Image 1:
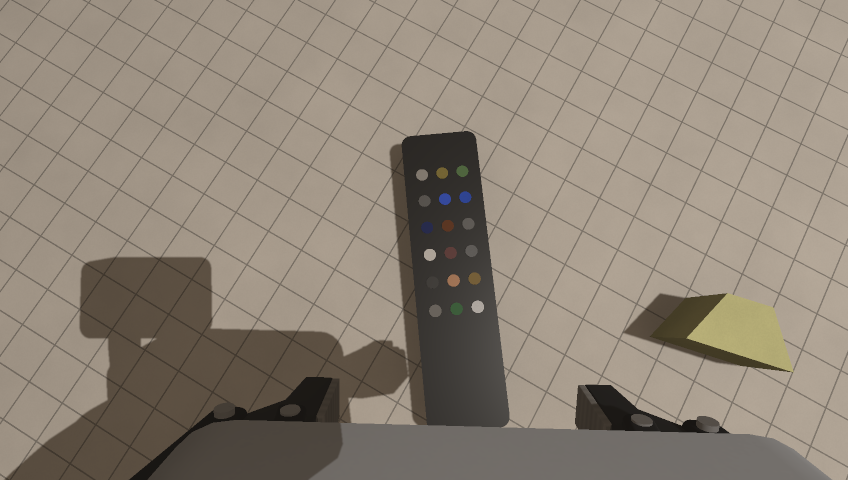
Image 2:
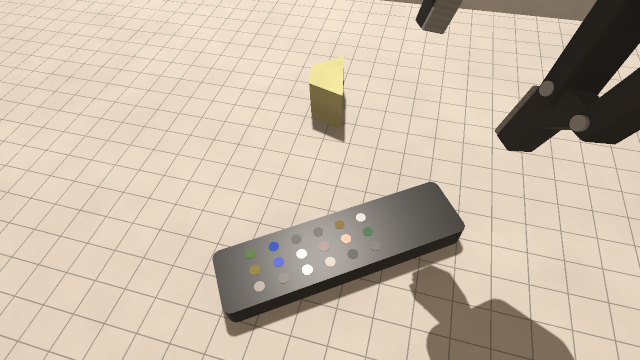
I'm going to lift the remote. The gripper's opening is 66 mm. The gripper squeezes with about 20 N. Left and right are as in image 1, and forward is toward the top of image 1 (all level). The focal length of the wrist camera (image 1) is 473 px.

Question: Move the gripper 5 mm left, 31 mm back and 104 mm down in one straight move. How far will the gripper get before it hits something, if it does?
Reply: All the way
